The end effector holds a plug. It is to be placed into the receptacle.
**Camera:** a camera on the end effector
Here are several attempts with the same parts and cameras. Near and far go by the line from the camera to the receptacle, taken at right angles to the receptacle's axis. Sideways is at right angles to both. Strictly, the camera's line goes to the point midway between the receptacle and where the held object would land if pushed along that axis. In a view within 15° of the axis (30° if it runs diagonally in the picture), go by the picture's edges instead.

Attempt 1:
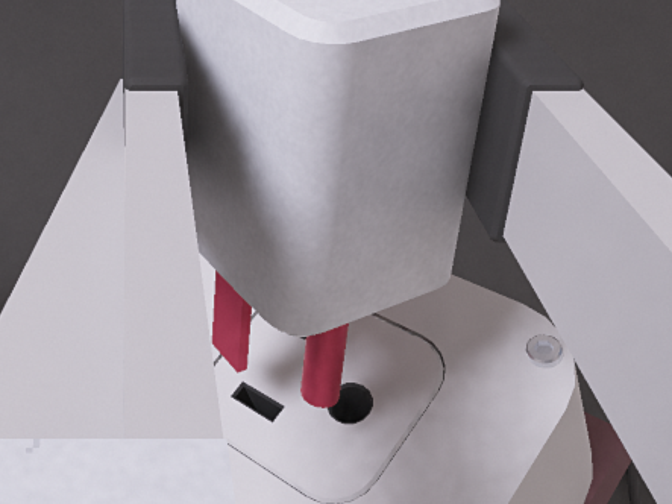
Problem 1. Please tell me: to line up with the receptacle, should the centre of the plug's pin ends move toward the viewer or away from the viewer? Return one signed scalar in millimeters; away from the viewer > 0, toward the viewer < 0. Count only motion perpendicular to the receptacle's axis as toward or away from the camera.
1.6
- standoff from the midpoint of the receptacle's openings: 7.2 mm

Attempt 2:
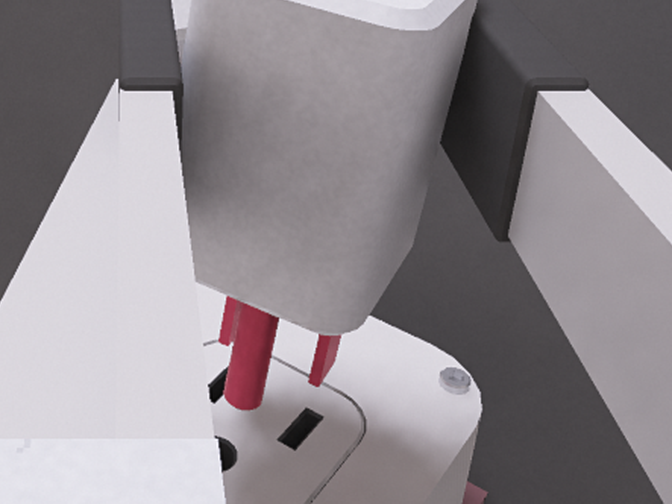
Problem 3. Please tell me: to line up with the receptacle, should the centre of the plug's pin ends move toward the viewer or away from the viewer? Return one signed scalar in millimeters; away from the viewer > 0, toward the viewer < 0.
0.5
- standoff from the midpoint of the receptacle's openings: 10.0 mm

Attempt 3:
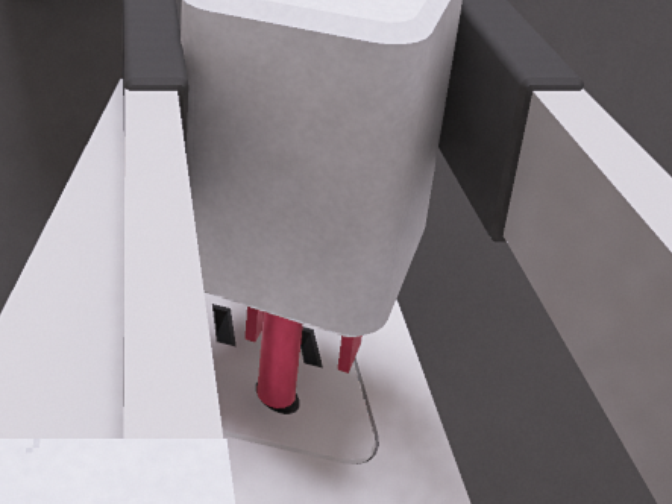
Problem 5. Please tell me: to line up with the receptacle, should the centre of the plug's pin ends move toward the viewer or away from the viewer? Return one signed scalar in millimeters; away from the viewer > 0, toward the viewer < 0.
2.6
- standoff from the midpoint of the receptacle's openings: 2.9 mm

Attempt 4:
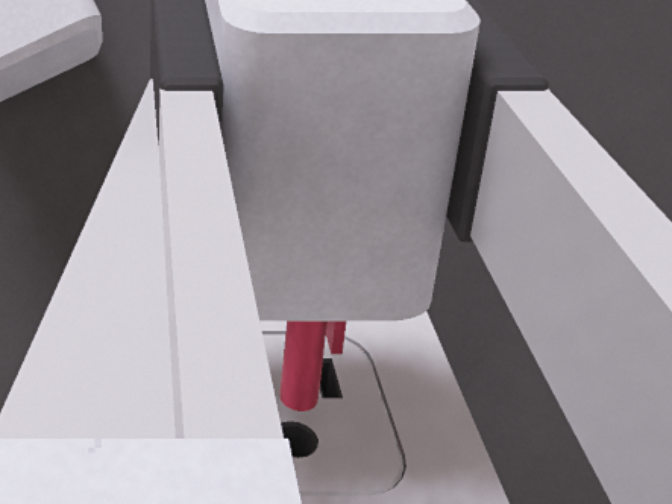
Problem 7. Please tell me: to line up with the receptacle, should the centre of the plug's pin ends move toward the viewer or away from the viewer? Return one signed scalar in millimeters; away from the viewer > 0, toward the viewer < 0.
0.0
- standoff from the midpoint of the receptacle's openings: 6.7 mm

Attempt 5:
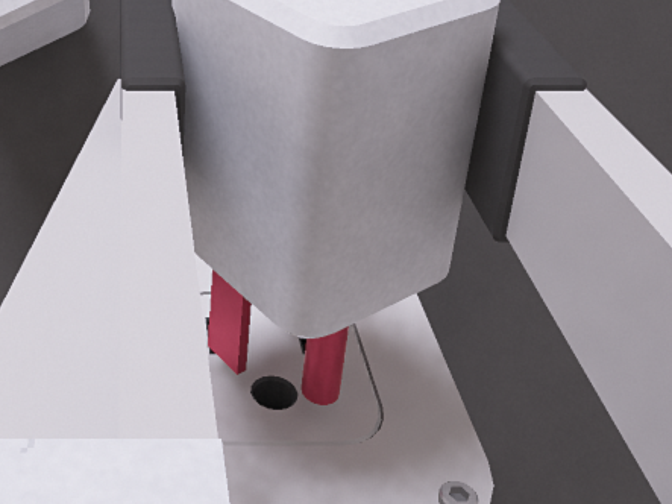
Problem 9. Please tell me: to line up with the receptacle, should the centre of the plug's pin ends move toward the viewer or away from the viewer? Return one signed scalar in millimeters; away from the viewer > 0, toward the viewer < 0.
3.3
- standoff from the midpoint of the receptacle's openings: 2.7 mm

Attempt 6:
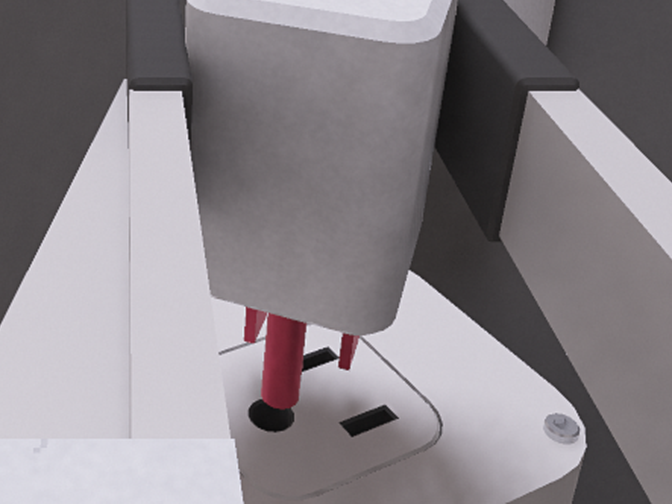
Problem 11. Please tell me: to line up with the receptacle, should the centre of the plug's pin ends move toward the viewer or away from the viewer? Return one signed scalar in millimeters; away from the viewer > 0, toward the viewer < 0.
1.9
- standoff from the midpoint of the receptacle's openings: 6.9 mm

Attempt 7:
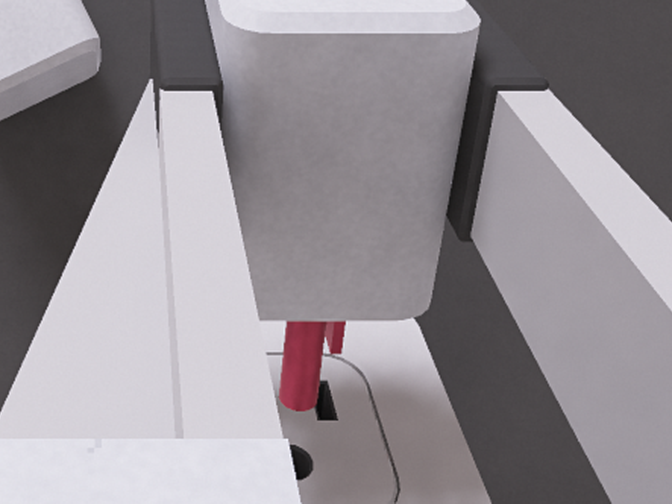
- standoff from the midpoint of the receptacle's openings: 10.7 mm
